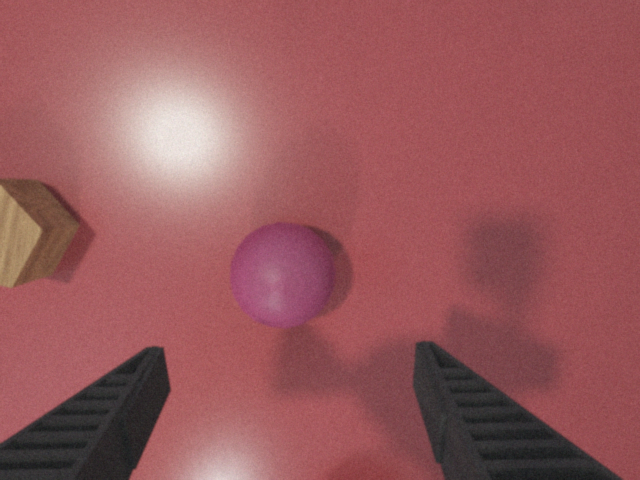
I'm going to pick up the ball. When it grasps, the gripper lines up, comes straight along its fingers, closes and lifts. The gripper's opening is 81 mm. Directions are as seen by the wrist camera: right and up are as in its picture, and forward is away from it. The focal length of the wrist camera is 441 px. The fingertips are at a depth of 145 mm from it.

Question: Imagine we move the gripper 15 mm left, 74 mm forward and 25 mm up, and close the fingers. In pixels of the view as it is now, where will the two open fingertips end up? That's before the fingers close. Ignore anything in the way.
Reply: (189, 274) and (352, 270)

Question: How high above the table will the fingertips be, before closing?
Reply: 34 mm

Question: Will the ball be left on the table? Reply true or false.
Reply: false
